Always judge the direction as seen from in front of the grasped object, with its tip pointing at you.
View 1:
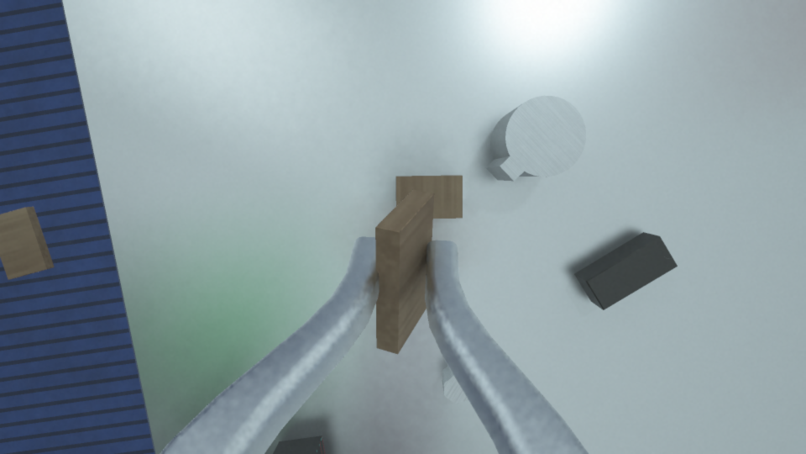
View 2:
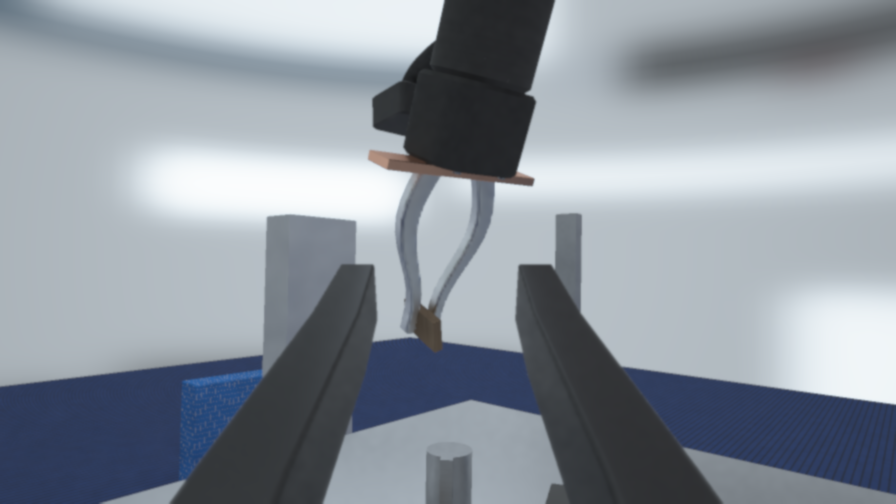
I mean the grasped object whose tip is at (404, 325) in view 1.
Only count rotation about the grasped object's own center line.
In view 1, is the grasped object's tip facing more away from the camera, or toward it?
Away

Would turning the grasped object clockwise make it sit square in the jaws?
Yes
